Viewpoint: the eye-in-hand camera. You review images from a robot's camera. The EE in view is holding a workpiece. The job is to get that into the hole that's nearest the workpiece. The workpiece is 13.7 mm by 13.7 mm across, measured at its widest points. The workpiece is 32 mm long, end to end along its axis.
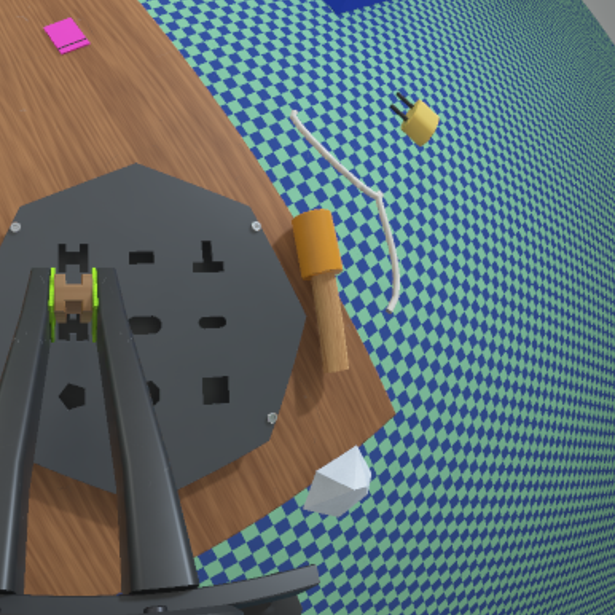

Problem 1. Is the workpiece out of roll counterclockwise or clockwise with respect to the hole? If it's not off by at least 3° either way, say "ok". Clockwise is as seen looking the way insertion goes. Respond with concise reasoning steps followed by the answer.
Across its bottom, its midline runs from x=58, y=306 to x=88, y=306
Matched to the hole, that would run from x=58, y=306 to x=88, y=306
So it's rolled about 0°
=> ok

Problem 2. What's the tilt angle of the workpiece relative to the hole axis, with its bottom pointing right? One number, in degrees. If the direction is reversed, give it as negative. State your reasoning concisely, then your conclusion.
Bottom at x=73, y=306
30 mm back along its center line: x=73, y=293
If it were straight, that would be at x=73, y=293
The difference has a component of 0.0 px left
At about 2.82 px/mm, that's 0.0 / 2.82 = 0.0 mm
Its top leans asin(0.0 / 30) = 0° that way
=> 0

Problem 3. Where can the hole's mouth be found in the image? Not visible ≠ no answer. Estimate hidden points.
x=72, y=326

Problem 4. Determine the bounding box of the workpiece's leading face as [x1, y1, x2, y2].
[58, 292, 88, 321]

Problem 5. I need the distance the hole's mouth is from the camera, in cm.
24.6 cm

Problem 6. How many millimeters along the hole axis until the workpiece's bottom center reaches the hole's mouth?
Unclear when looking along the axis: roughly 49 to 75 mm. A side view would settle it.

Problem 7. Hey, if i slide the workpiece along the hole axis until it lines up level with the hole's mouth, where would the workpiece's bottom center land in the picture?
x=73, y=323
